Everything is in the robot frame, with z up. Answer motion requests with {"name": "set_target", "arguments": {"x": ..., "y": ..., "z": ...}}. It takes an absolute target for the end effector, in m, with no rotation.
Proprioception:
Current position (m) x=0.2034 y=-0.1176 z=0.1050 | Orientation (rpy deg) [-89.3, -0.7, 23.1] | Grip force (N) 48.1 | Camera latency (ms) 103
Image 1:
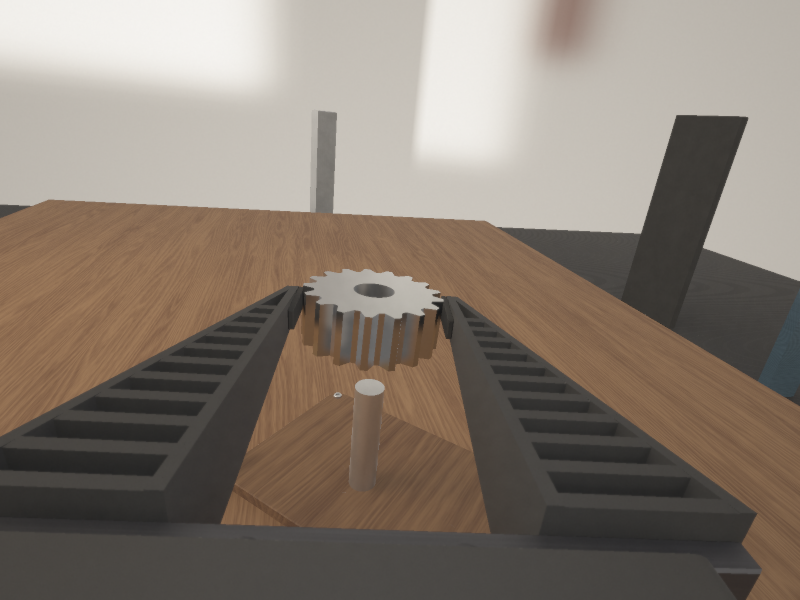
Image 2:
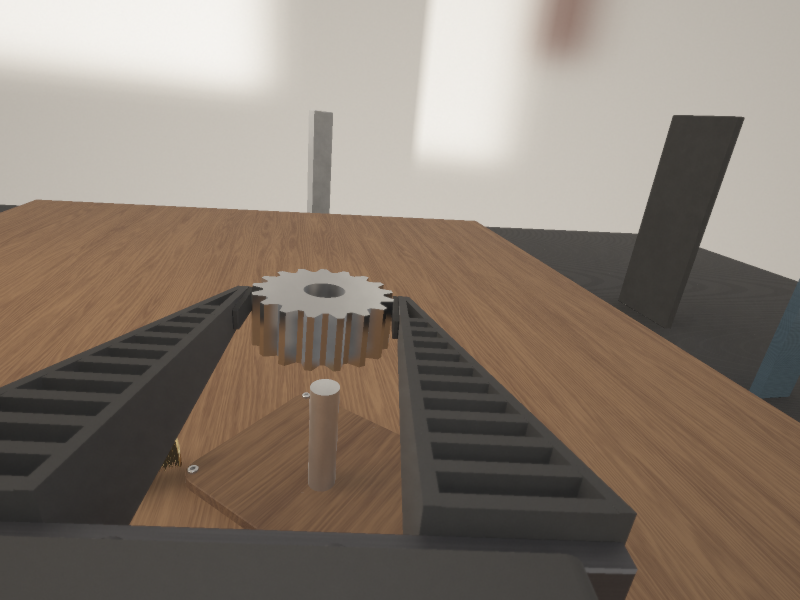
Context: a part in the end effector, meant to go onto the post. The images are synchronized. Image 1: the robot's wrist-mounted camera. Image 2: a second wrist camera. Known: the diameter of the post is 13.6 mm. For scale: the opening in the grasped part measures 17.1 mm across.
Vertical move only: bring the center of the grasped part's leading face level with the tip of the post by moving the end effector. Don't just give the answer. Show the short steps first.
Now at x=0.2034 y=-0.1176 z=0.1050
Move by x=0.0000 y=0.0000 z=-0.0268
x: 0.2034 + 0.0000 = 0.2034
y: -0.1176 + 0.0000 = -0.1176
z: 0.1050 - 0.0268 = 0.0782
Answer: {"name": "set_target", "arguments": {"x": 0.2034, "y": -0.1176, "z": 0.0782}}

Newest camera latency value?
103 ms

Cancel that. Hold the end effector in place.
{"name": "set_target", "arguments": {"x": 0.2034, "y": -0.1176, "z": 0.1050}}
